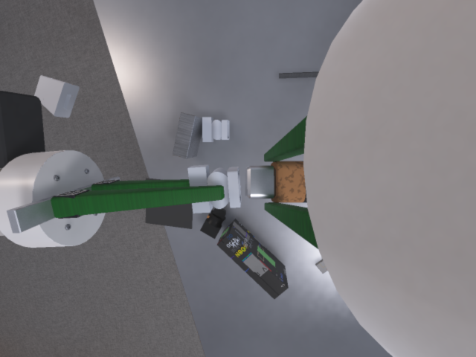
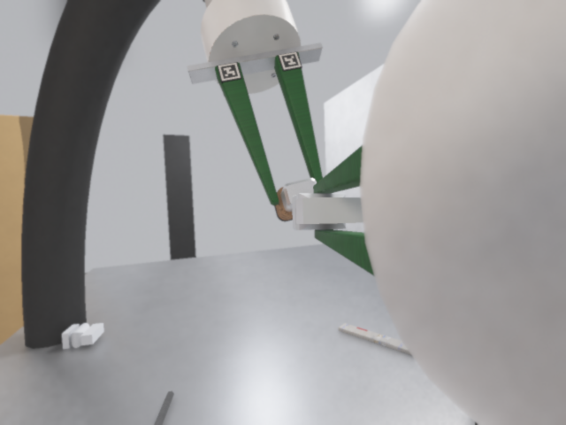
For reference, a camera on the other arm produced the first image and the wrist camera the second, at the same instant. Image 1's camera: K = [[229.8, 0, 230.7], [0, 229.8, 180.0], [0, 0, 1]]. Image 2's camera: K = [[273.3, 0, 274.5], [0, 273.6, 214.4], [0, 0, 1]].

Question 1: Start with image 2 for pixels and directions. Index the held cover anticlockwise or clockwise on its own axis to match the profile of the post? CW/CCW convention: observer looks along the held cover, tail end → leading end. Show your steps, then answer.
Across its leading end, its midline runs from (313, 195) to (314, 229)
Matched to the post, that would run from (309, 195) to (317, 228)
So it's rolled about 13° clockwise
Final answer: Anticlockwise
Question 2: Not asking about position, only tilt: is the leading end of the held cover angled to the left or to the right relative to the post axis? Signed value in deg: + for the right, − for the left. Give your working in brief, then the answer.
Leading end at (313, 212)
30 mm back along its center line: (330, 210)
If it were straight, that would be at (325, 202)
The difference has a component of 5.0 px to the right
At about 1.74 px/mm, that's 5.0 / 1.74 = 2.9 mm
Its tail end leans asin(2.9 / 30) = 6° that way, so its leading end points to the left
Final answer: -6
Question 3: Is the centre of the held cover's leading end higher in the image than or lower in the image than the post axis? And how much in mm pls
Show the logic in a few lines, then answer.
Leading end at (313, 212), post at (302, 191)
Gap along the axis ≈ 3.1 mm
Pushed straight on, it lands at (312, 213)
Its miss has a component of 21.0 px toward the bottom of the picture
Scale that way ≈ 1.43 px/mm
Offset = 21.0 / 1.43 = 14.7 mm
Final answer: Lower, 14.7 mm
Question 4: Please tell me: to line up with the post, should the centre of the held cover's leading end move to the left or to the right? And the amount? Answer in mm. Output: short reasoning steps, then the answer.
Leading end at (313, 212), post at (302, 191)
Gap along the axis ≈ 3.1 mm
Pushed straight on, it lands at (312, 213)
Its miss has a component of 9.9 px to the right
Scale that way ≈ 1.44 px/mm
Offset = 9.9 / 1.44 = 6.9 mm
Final answer: Left, 6.9 mm
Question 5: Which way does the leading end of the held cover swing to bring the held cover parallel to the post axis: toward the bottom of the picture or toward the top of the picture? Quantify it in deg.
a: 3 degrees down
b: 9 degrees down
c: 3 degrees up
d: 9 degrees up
b
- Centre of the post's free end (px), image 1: (246, 182)
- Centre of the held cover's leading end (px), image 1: (239, 186)
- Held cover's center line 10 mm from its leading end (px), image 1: (227, 187)
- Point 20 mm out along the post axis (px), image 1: (219, 182)
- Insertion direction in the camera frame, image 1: [1.00, -0.01, 0.07]
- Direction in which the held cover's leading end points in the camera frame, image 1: [0.99, -0.06, -0.09]
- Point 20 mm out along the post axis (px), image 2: (308, 183)
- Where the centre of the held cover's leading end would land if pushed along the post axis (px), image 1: (243, 186)
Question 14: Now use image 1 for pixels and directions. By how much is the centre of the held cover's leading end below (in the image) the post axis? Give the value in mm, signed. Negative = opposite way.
3.1
